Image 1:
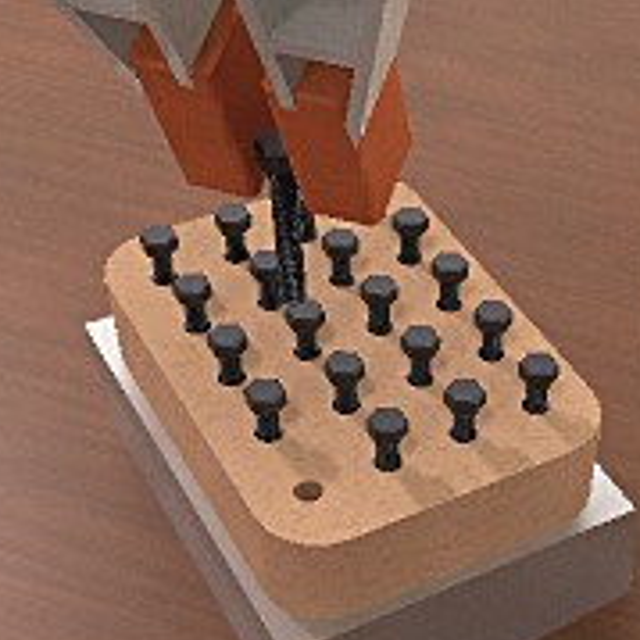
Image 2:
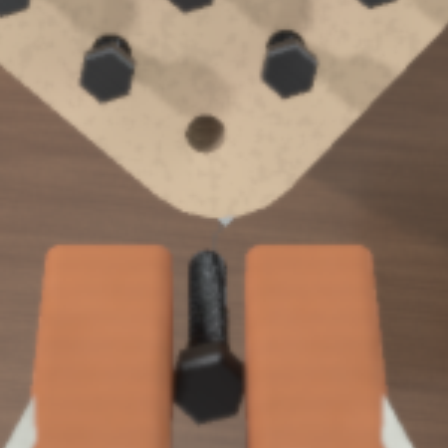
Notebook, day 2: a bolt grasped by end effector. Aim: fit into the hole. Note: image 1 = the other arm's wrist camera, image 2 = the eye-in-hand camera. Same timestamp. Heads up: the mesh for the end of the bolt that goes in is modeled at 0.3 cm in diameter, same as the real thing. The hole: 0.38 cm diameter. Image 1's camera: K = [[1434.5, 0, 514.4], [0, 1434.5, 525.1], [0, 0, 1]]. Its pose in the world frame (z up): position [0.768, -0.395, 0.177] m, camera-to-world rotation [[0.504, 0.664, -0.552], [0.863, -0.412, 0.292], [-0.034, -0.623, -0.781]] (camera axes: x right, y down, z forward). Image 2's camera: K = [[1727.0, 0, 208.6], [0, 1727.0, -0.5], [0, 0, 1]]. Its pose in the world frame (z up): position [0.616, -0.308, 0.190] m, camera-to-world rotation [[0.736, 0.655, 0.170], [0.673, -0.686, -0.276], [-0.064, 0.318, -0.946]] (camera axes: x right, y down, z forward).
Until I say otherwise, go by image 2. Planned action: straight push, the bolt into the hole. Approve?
Yes. It's lined up and straight, so push it straight in.
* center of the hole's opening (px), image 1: [308, 491]
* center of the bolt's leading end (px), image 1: [293, 297]
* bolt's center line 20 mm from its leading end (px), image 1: [280, 142]
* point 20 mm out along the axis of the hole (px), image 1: [299, 374]
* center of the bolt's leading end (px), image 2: [207, 266]
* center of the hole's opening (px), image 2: [205, 134]
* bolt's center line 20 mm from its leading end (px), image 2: [208, 390]
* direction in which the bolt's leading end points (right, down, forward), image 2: [-0.01, -0.26, 0.97]
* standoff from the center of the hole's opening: 31.5 mm
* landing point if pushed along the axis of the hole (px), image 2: [205, 135]
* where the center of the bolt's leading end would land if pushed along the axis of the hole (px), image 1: [308, 492]
